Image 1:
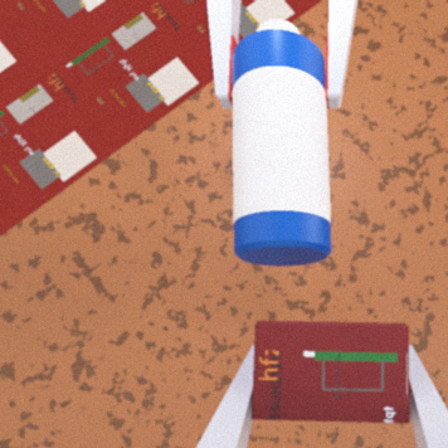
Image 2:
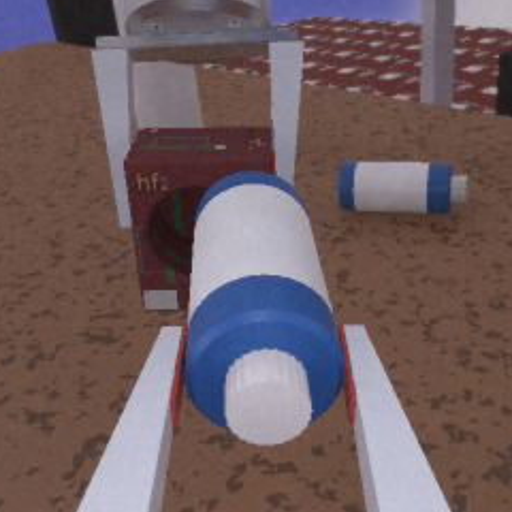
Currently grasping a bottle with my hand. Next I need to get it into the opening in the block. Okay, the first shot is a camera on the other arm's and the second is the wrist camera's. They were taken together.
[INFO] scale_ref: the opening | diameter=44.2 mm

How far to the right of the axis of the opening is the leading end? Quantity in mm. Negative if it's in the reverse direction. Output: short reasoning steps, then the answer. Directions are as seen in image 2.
Leading end at [251, 220], opening at [198, 236]
Gap along the axis ≈ 28.7 mm
Pushed straight in, it lands at [252, 189]
Its miss has a component of 48.7 px right
Scale that way ≈ 2.35 px/mm
Offset = 48.7 / 2.35 = 20.7 mm
Final answer: 20.7
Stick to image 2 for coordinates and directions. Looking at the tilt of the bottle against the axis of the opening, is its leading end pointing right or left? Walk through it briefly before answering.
Leading end at [251, 220]
50 mm back along its center line: [257, 292]
If it were straight, that would be at [249, 293]
The difference has a component of 8.3 px right
At about 3.17 px/mm, that's 8.3 / 3.17 = 2.6 mm
Its back end leans asin(2.6 / 50) = 3° that way, so its leading end points left
Final answer: Left
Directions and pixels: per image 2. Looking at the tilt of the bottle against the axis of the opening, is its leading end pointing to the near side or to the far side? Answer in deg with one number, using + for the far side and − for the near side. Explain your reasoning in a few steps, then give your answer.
Leading end at [251, 220]
50 mm back along its center line: [257, 292]
If it were straight, that would be at [249, 293]
The difference has a component of 1.9 px to the near side
At about 2.66 px/mm, that's 1.9 / 2.66 = 0.7 mm
Its back end leans asin(0.7 / 50) = 1° that way, so its leading end points to the far side
Final answer: 1
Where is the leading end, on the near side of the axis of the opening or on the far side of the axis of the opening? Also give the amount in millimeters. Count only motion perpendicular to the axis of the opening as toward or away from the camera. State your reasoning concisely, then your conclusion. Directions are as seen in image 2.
Image 2: leading end at [251, 220], opening at [198, 236]
Image 1: leading end at [283, 257], opening at [337, 326]
Let g be the gap along the axis, d the offset away from image 2's camera, and s the offset to the right in image 2
s ≈ 20.7 mm
In image 2 it looks -9.4 mm out along the axis: 0.49 g + 0.87 d - 0.06 s = -9.4
In image 1 it looks 29.8 mm out along the axis: 1.0 g - 0.05 d - 0.01 s = 29.8
Solving: g = 28.7 mm, d = -25.6 mm
Final answer: Near side, 25.6 mm
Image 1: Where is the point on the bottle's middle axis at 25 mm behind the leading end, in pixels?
[282, 202]
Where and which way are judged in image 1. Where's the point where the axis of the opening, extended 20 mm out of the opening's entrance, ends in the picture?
[338, 285]
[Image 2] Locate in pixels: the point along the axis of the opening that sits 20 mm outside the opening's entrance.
[194, 259]
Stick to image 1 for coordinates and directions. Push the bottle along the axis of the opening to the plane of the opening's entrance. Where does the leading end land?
[281, 322]
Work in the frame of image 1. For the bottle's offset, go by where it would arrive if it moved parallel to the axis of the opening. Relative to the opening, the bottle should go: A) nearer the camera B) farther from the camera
B
